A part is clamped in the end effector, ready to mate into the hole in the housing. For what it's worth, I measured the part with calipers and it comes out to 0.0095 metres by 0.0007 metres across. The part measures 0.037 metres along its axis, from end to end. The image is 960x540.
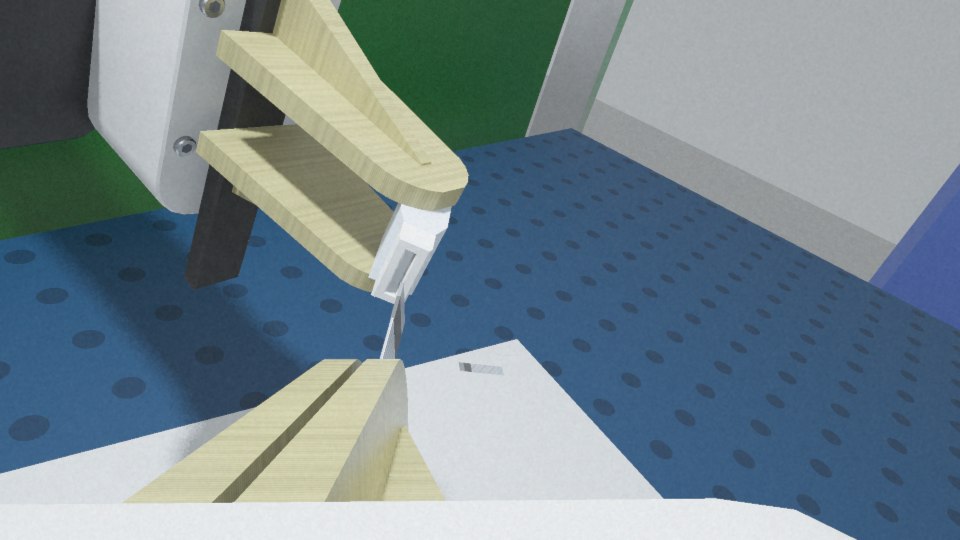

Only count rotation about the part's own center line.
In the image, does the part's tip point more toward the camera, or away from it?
Away

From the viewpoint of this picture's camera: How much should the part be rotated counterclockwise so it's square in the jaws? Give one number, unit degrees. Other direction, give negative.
+3

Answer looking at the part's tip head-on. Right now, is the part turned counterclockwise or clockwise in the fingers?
Counterclockwise

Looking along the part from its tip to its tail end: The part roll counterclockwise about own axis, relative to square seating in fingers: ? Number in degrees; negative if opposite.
+3

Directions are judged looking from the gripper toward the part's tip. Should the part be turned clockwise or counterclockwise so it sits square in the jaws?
Counterclockwise
